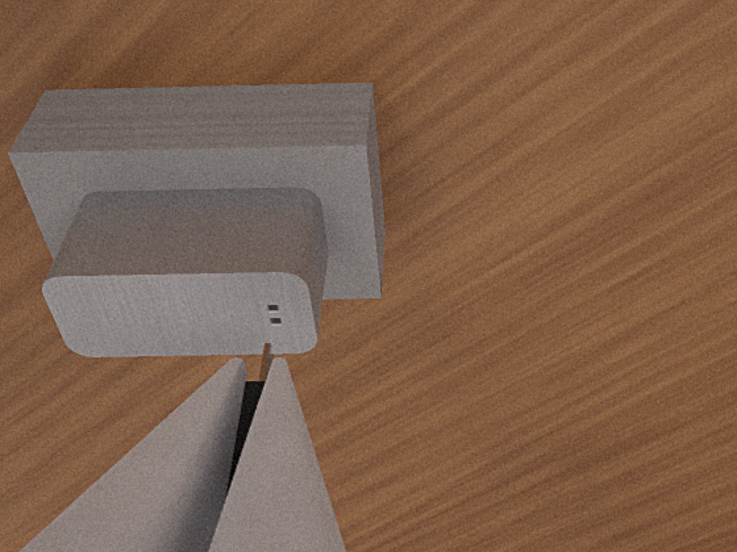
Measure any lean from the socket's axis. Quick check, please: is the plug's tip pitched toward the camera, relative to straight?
Yes
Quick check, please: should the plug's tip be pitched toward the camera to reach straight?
No
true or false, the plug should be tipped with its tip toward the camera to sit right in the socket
false
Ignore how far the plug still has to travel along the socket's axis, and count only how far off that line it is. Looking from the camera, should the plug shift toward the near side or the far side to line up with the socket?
Near side
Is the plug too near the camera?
No
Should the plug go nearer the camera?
Yes
